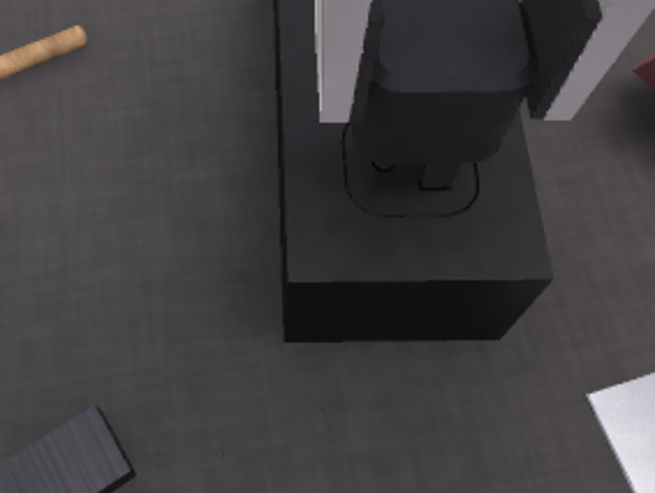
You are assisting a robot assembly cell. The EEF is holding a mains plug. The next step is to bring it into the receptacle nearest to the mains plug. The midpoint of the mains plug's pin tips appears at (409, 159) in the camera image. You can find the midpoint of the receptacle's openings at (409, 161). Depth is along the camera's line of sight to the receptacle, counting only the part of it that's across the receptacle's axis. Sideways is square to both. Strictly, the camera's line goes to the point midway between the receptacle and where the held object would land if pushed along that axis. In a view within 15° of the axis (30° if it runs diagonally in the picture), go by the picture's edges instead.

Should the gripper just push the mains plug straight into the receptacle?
Yes. It's lined up and straight, so guide it straight in.
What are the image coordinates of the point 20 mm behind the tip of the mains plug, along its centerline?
(424, 114)
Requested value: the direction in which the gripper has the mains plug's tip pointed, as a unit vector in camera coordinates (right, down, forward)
[0.03, 0.49, 0.87]
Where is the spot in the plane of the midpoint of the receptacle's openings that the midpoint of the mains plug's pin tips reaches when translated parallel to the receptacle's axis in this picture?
(409, 162)
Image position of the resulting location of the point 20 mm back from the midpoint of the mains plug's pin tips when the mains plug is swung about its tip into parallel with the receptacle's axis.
(424, 114)
